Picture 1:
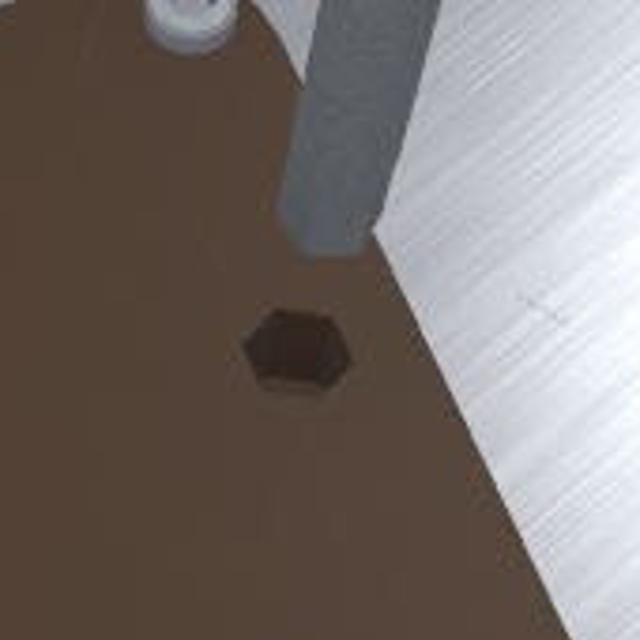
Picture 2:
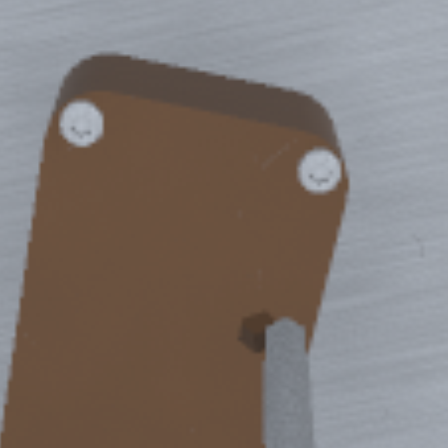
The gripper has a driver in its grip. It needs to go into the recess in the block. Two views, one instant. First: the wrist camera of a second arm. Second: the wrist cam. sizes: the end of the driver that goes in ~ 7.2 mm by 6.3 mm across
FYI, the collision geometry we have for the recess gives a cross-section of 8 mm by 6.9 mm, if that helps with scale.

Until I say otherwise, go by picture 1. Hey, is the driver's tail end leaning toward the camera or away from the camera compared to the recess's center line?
Toward
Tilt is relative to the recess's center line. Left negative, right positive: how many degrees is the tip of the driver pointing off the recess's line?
-2°
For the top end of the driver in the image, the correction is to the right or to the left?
left
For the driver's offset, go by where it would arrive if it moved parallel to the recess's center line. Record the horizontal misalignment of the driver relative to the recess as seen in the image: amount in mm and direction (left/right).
0.6 mm right
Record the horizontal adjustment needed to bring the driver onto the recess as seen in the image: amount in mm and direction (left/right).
0.6 mm left
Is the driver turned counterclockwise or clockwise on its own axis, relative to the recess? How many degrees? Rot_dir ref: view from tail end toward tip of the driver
Counterclockwise, 12 degrees
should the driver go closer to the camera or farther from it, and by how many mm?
closer to the camera, 4.9 mm
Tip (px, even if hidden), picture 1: [328, 217]
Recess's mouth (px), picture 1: [298, 353]
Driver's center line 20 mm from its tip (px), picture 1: [367, 56]
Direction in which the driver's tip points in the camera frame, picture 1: [-0.05, 0.30, 0.95]
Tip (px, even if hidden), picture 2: [285, 336]
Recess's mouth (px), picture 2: [260, 332]
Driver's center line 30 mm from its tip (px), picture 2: [289, 432]
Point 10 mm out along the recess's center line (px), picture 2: [262, 356]
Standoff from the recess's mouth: 9.5 mm
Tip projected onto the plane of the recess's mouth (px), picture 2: [282, 314]
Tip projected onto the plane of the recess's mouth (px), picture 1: [315, 296]
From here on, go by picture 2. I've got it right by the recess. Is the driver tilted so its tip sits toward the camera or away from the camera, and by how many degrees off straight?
Tip toward the camera, 5°
